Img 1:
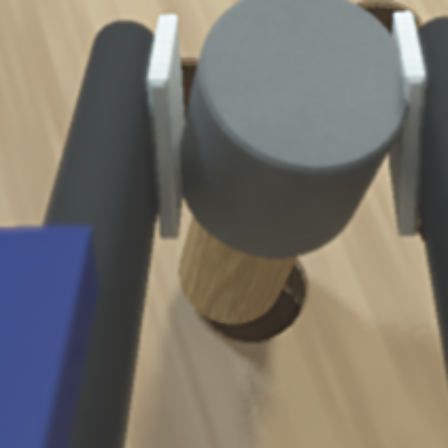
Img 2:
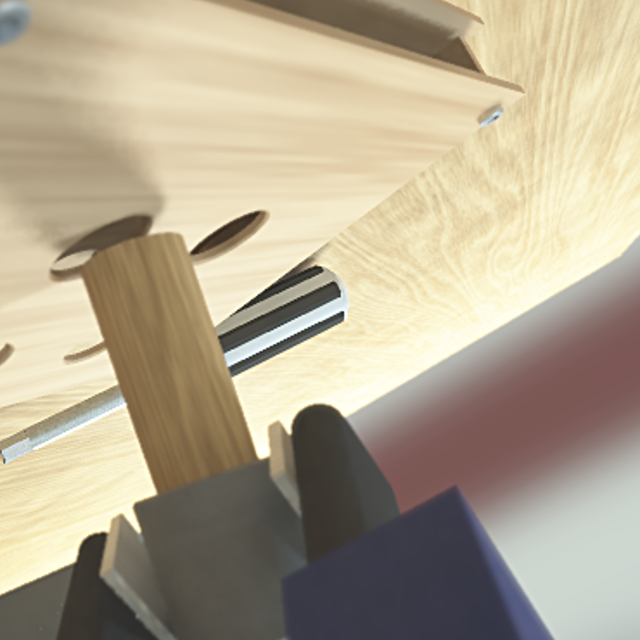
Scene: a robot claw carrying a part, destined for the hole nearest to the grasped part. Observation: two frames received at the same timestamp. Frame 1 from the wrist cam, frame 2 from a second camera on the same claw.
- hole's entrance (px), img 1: x=252, y=289
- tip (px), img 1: x=231, y=272
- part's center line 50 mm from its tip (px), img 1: x=301, y=89
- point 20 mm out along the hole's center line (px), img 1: x=247, y=229
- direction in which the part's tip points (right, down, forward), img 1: [-0.17, 0.53, 0.83]
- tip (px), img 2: x=131, y=254
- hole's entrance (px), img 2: x=101, y=249
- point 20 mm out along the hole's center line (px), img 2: x=175, y=381
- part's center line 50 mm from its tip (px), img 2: x=255, y=612
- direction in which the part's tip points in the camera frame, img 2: [-0.33, -0.95, -0.01]
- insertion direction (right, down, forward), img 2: [-0.49, -0.87, 0.04]
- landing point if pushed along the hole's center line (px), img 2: x=122, y=239
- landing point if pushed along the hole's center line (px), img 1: x=231, y=279
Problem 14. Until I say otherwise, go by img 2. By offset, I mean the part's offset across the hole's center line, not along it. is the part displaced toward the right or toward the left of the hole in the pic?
toward the right
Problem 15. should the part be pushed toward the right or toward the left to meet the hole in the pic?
toward the left
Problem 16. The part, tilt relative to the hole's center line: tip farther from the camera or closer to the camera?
closer
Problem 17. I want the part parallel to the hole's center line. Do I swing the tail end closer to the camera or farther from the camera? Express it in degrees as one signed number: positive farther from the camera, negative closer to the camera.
-3
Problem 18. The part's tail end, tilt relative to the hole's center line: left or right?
left
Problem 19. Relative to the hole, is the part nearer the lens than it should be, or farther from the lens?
Farther
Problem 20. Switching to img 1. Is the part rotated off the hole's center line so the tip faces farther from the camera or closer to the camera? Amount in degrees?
farther, 1°
